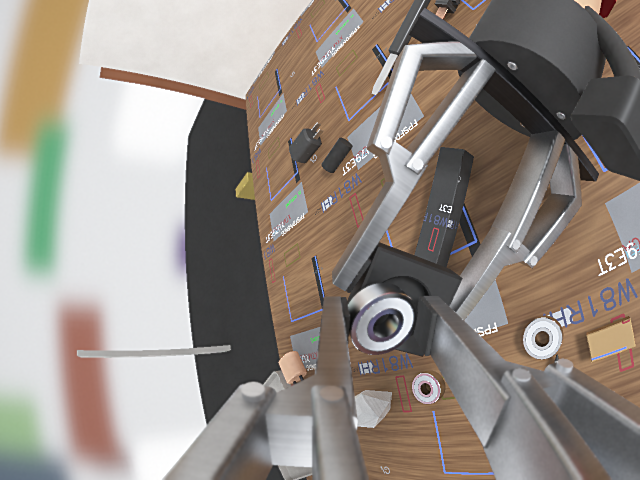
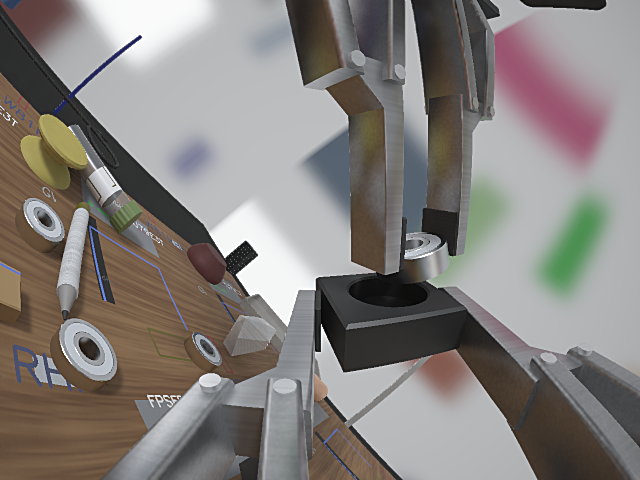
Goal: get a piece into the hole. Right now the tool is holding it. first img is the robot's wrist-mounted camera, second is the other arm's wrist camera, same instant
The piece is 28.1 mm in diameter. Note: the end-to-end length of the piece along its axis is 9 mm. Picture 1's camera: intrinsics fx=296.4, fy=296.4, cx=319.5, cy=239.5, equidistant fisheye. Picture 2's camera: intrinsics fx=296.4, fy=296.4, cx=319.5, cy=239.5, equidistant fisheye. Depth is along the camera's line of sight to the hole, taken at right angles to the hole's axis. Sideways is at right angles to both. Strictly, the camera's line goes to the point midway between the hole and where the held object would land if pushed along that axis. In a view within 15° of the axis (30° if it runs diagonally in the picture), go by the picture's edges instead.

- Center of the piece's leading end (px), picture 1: (377, 314)
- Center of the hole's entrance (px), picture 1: (399, 309)
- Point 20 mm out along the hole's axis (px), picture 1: (412, 330)
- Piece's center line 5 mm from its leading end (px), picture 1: (382, 320)
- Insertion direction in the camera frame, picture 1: [0.01, -0.19, 0.98]
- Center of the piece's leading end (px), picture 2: (412, 266)
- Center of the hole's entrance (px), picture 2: (388, 289)
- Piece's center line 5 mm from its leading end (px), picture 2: (410, 254)
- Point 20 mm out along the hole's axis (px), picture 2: (392, 234)
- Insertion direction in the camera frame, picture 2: [0.00, 0.98, 0.22]
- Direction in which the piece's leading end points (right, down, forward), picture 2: [0.25, 0.94, 0.25]
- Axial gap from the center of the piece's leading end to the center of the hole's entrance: 0.7 cm
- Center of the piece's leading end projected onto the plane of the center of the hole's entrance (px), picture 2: (411, 283)
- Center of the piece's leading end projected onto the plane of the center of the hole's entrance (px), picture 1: (374, 307)
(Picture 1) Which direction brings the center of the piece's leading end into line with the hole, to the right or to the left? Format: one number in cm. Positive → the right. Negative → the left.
0.9
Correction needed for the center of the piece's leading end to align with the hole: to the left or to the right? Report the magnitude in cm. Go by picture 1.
0.9 cm right
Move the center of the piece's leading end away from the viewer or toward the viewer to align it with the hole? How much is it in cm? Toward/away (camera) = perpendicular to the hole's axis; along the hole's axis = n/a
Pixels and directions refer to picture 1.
0.6 cm away
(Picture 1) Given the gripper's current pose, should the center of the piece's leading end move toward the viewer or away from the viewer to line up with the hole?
Away
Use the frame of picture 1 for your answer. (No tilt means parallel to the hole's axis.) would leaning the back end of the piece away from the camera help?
no
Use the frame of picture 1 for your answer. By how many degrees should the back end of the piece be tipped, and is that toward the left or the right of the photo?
9°, toward the left.
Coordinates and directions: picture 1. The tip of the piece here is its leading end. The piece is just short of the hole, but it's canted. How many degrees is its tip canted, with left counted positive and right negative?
+9°
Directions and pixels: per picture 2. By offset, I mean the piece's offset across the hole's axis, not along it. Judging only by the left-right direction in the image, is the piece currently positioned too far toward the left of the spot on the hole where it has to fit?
No
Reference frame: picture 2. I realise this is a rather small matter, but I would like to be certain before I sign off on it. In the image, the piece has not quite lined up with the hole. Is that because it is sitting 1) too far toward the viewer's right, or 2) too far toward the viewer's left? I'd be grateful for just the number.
1
